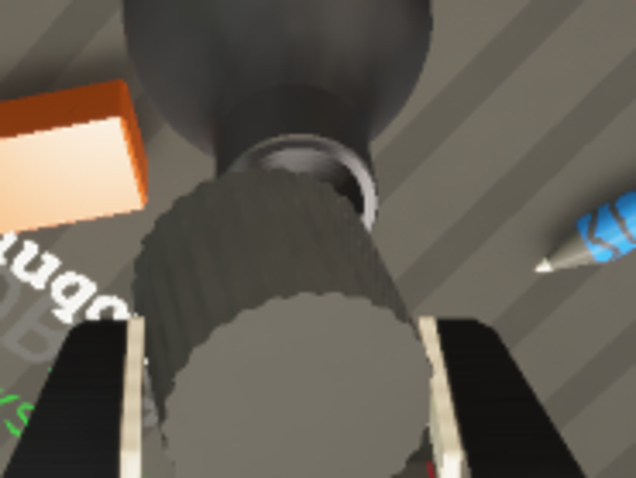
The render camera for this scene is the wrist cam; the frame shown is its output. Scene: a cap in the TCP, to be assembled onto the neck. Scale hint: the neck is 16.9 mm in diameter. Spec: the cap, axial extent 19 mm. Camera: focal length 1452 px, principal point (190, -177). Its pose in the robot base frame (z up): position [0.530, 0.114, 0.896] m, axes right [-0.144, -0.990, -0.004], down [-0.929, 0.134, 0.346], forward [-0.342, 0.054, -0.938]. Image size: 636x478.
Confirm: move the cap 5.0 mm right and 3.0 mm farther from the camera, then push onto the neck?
No. Swing the cap's rear end 10° left, pivoting on its leading end. Then make that move, and guide it straight on.
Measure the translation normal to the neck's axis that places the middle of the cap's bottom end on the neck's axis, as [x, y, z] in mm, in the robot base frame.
[-3.3, -4.8, 0.0]
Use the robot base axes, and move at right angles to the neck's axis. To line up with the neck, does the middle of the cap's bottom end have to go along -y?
yes
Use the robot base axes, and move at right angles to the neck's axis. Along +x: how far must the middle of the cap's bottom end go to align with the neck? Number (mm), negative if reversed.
-3.3
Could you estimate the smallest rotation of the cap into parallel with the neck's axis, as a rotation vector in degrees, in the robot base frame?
[-10, -1, 0]
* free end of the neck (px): (297, 206)
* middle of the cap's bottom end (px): (252, 274)
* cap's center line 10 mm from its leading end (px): (276, 342)
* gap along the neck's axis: 14.3 mm
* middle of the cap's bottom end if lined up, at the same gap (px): (307, 296)
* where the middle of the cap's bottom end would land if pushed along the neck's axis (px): (247, 185)
